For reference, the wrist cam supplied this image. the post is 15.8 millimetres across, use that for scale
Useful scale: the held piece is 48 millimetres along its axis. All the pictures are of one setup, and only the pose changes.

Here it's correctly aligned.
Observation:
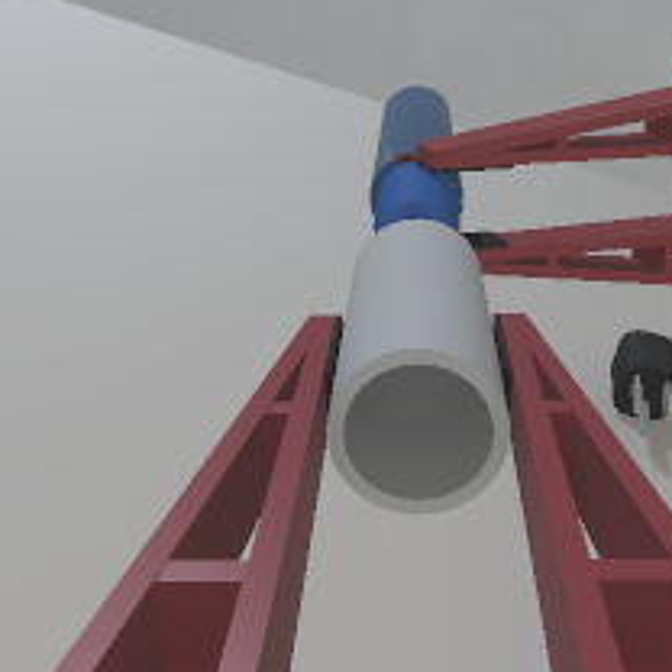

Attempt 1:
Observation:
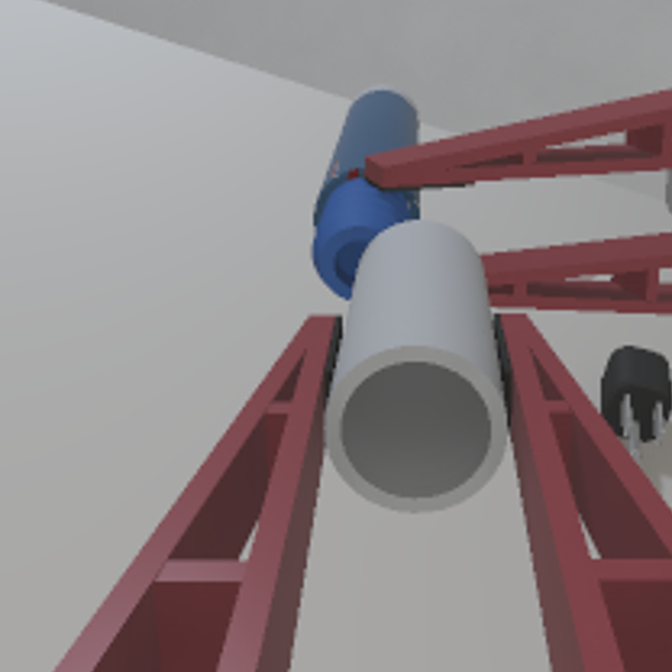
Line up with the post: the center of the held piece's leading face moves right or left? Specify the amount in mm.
left, 10 mm
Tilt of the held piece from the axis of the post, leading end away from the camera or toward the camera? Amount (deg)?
away, 0.5°
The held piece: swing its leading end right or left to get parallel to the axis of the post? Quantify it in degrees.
left, 1.0°
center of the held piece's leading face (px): (420, 281)
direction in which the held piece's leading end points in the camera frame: [0.02, -0.25, 0.97]
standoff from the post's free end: 0 mm

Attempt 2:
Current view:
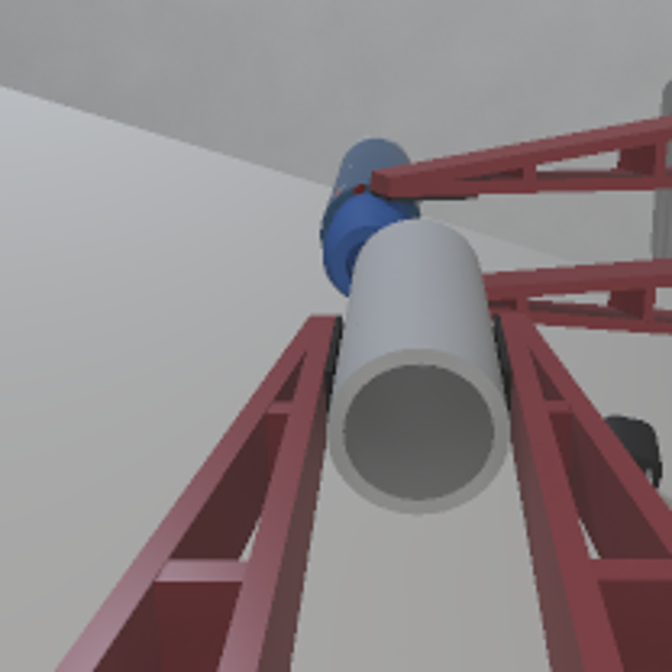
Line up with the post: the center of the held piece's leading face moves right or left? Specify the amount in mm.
left, 7 mm
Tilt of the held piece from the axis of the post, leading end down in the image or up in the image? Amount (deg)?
up, 6.5°
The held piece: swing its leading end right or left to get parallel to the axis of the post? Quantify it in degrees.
left, 1.8°
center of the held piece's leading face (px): (417, 279)
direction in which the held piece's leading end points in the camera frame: [0.00, -0.26, 0.97]
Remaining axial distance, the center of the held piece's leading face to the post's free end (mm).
Unclear when looking along the axis: roughly 0 to 14 mm. A side view would settle it.

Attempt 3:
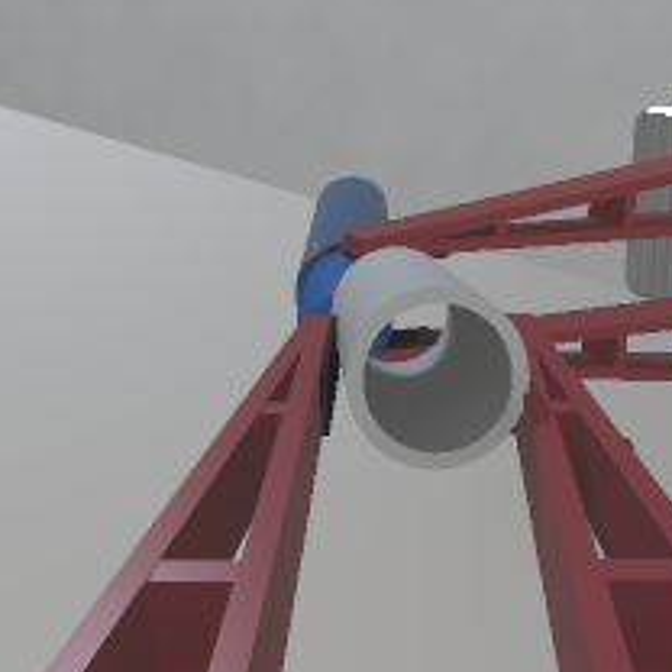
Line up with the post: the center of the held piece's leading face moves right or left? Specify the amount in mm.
left, 8 mm
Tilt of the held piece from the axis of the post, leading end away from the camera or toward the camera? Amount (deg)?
away, 7.1°
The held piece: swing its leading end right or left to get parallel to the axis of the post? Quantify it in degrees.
right, 3.7°
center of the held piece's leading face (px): (395, 310)
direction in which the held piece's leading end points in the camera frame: [-0.11, -0.03, 0.99]
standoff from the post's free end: 4 mm
